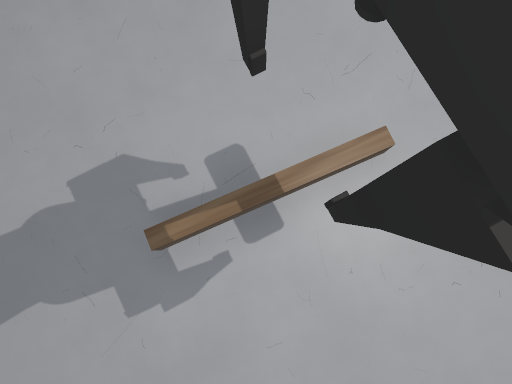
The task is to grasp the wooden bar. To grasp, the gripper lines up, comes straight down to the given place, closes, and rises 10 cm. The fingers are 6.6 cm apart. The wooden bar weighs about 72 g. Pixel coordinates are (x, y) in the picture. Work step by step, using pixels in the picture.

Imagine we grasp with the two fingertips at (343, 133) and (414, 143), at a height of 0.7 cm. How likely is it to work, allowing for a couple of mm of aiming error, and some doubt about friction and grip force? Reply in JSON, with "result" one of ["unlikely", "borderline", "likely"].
Way in: clear.
The fingers overlap it by 2.2 cm from their tips.
They only catch its edge, so the first finger pushes it aside.
Answer: {"result": "unlikely"}
